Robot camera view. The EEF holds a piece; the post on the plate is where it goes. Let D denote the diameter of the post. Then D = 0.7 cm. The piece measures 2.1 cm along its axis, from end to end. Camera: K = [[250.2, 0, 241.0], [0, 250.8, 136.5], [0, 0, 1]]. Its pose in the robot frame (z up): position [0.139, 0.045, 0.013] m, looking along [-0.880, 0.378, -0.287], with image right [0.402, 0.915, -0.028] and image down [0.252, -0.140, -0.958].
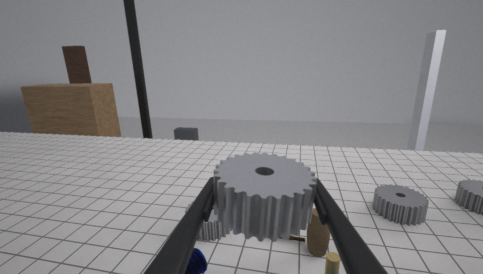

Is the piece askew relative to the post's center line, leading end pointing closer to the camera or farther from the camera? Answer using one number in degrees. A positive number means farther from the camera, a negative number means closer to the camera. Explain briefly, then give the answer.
If it were straight, the piece would be seen about 58° from end-on
It's seen about 57° from end-on
Its rear end leans 58 - 57 = 1° closer to the camera, so its leading end points farther from the camera
Answer: 1
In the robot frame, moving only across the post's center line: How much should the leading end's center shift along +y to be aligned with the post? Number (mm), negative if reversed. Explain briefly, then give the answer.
Move right ≈ 37.4 mm, along [0.61, 0.79, 0.00]
Move farther from the camera ≈ 4.2 mm, along [-0.79, 0.61, 0.00]
y: 37.4 × 0.79 + 4.2 × 0.61 = 32.1 mm
Answer: 32.1
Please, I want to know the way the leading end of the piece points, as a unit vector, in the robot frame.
[-0.05, -0.05, -1.00]
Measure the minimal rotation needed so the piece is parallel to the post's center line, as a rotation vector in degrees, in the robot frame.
[3, -3, 0]
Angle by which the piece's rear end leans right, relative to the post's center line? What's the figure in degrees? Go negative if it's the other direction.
4
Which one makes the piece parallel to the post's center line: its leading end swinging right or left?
Right
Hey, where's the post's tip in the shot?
(333, 256)
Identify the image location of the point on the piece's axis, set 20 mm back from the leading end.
(264, 172)
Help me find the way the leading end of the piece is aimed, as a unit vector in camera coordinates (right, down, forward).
[-0.04, 0.95, 0.31]
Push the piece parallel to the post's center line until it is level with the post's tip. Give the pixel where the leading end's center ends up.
(262, 251)
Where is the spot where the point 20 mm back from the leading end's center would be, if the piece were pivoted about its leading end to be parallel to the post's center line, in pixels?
(261, 172)
